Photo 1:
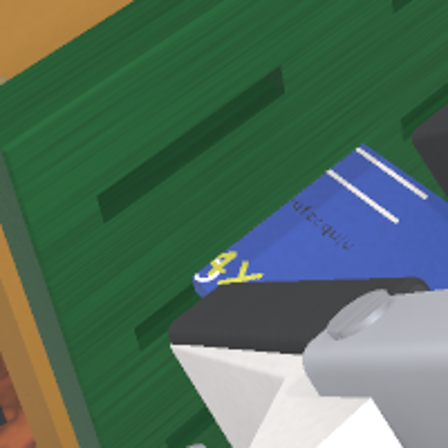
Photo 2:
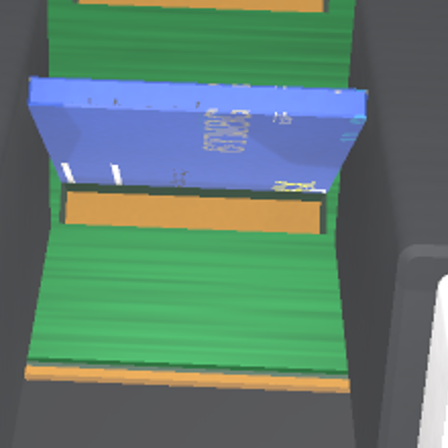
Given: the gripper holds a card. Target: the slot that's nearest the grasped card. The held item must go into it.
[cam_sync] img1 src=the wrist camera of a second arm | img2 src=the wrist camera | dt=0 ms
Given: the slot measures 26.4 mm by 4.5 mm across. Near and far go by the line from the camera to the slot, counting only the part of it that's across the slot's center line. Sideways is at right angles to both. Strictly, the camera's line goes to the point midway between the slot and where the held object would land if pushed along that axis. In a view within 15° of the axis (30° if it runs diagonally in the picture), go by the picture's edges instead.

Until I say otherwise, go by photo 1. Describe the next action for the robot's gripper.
It's lined up and straight, so push it straight in.
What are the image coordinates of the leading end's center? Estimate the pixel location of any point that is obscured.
x=281, y=213
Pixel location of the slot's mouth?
x=195, y=142
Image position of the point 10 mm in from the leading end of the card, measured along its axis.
x=349, y=268
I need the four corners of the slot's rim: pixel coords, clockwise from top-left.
x=96, y=196, x=280, y=65, x=284, y=93, x=104, y=224
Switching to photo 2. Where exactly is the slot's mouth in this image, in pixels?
x=193, y=206
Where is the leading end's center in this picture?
x=194, y=176
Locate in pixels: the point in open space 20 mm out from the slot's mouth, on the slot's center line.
x=194, y=169
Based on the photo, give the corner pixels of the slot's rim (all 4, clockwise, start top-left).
x=61, y=178, x=327, y=188, x=326, y=234, x=58, y=223
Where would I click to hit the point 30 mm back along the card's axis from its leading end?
x=197, y=103
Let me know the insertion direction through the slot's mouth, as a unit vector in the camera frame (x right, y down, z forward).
[0.01, 0.29, 0.96]
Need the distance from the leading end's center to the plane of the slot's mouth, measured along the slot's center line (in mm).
14.0 mm
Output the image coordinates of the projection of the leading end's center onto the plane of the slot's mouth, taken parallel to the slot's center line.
x=193, y=201
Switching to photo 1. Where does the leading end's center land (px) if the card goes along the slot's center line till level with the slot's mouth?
x=196, y=145
